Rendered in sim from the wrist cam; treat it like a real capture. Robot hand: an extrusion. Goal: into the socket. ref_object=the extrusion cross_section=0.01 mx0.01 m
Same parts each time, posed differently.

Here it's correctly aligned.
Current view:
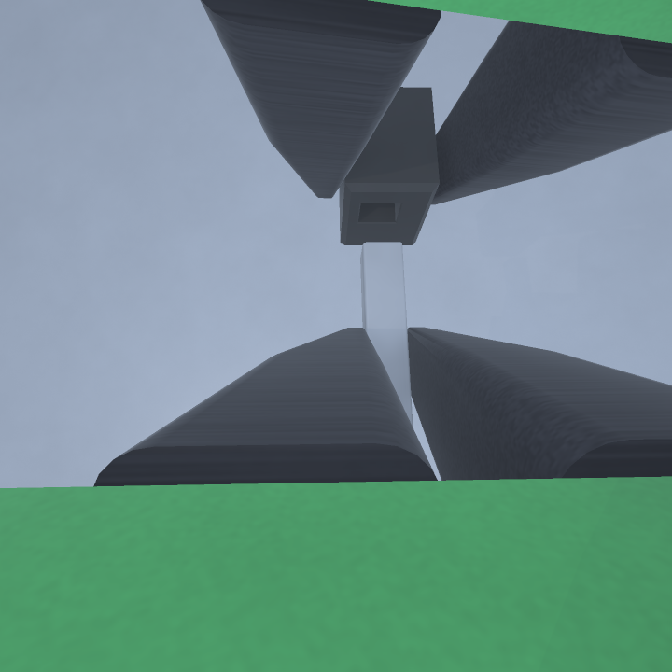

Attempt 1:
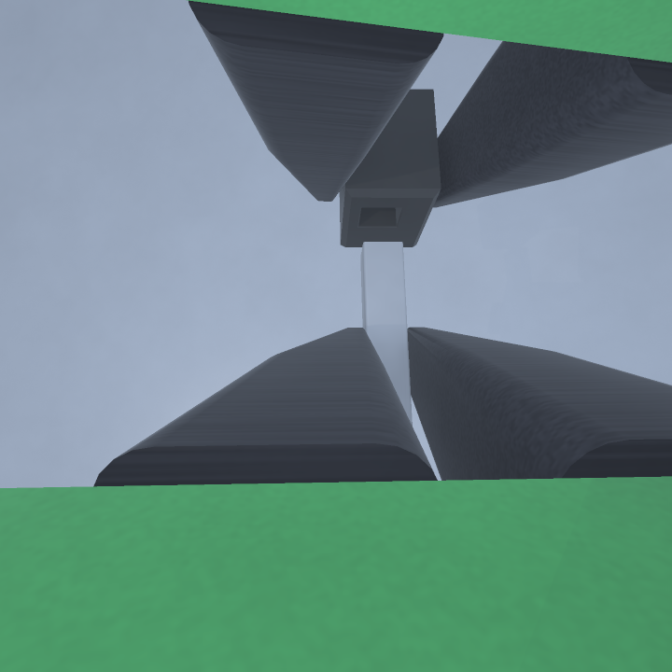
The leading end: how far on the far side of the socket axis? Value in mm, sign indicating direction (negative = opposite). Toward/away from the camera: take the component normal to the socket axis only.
0

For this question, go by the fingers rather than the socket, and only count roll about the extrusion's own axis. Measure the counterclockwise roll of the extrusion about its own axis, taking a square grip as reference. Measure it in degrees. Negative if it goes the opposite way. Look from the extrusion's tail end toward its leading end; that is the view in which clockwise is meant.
0

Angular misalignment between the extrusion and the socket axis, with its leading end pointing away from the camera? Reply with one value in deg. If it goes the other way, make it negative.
0
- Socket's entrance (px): (379, 218)
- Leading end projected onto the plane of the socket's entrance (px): (379, 218)

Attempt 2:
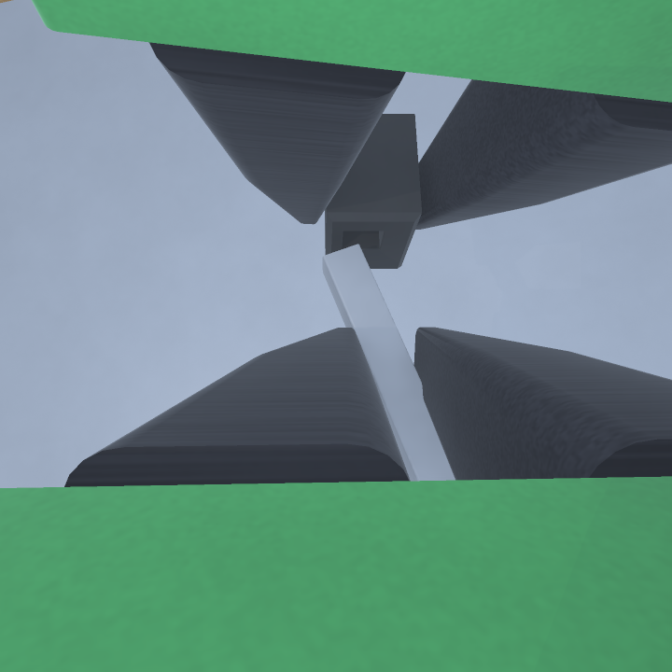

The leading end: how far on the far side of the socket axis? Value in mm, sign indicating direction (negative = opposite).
0

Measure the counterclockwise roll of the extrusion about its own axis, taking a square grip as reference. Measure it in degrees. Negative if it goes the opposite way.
0

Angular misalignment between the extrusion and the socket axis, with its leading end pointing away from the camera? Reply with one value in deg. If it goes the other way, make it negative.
1
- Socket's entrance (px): (362, 241)
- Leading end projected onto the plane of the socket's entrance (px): (340, 241)

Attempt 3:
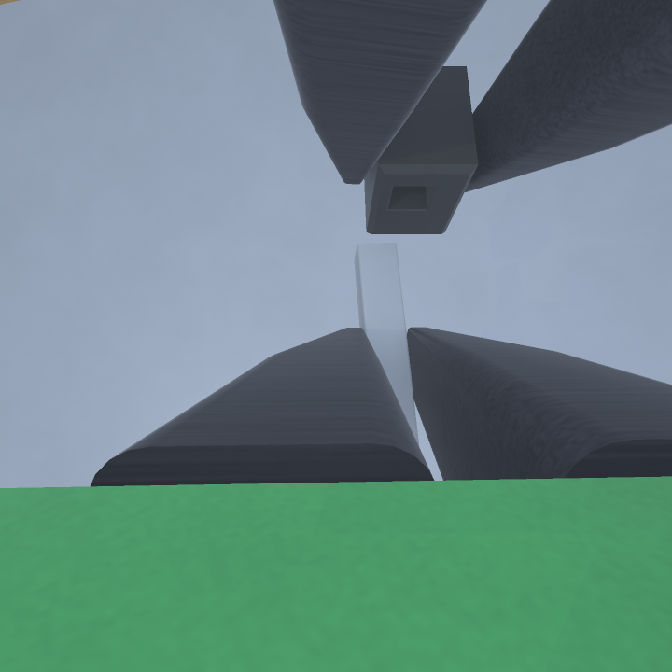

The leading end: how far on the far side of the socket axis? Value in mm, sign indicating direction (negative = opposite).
6

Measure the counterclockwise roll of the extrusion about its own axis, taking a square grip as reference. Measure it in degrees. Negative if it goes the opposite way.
-2

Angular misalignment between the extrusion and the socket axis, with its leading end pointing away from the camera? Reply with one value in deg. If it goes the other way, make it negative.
-1
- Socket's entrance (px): (411, 199)
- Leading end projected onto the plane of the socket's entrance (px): (372, 215)
